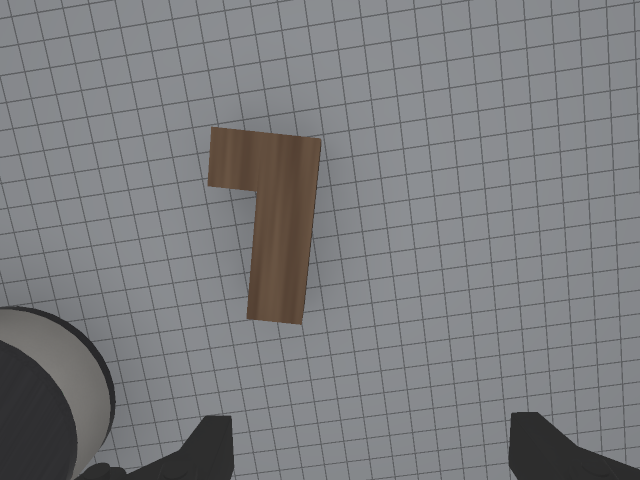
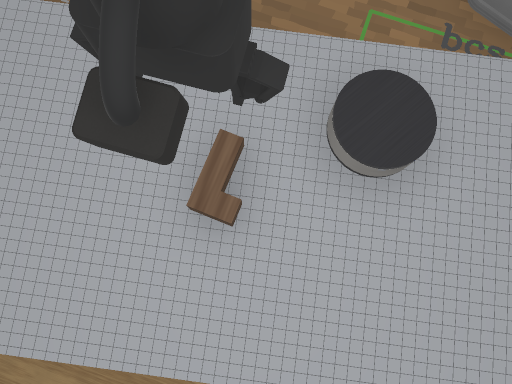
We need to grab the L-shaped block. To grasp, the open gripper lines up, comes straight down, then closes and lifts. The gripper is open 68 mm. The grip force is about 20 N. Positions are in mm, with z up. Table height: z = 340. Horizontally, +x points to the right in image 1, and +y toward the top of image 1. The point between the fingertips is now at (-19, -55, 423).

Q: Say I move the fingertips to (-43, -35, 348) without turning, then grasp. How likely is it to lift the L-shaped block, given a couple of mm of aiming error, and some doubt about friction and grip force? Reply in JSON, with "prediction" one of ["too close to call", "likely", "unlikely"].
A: {"prediction": "likely"}

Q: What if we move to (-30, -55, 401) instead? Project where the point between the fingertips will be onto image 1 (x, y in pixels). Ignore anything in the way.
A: (324, 394)

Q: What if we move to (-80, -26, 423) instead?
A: (117, 326)

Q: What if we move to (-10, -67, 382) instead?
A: (382, 398)
